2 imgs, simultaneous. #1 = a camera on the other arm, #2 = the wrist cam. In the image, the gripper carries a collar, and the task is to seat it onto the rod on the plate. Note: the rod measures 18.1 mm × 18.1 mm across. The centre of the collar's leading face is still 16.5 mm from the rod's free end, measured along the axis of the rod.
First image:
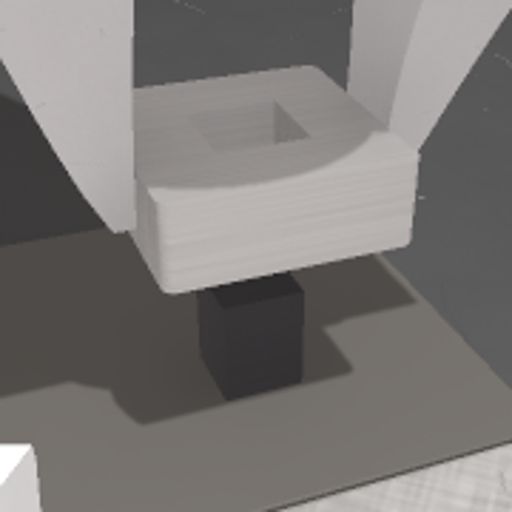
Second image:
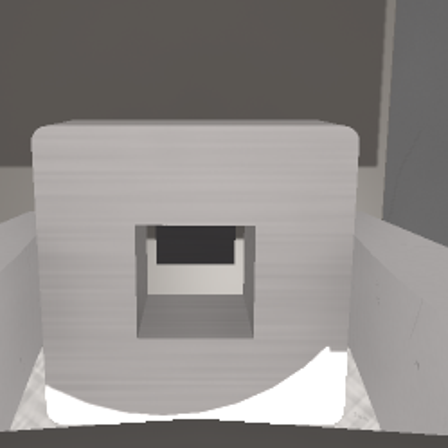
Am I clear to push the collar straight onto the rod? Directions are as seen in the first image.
Yes. It's lined up and straight, so slide it straight on.
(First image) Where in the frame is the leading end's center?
[247, 209]
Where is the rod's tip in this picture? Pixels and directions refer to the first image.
[248, 278]
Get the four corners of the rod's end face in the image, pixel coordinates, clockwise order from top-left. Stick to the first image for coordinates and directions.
[195, 265], [272, 250], [304, 291], [222, 309]
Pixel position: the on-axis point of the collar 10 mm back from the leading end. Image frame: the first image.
[247, 163]
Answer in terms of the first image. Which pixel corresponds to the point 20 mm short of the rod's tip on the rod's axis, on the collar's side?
[247, 193]
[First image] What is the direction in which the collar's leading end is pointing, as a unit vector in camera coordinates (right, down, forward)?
[-0.02, 0.78, 0.63]
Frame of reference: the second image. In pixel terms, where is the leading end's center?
[195, 248]
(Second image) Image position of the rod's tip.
[195, 226]
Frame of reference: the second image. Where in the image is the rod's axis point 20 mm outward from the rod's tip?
[195, 253]
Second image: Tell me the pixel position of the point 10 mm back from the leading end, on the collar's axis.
[195, 266]
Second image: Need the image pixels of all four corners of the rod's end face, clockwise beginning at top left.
[155, 187], [235, 187], [234, 264], [156, 264]
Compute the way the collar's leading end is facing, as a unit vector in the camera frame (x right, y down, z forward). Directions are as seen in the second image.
[0.00, -0.17, 0.98]
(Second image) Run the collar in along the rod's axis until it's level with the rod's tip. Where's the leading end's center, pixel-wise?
[195, 227]
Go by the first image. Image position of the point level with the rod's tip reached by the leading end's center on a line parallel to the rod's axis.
[248, 278]
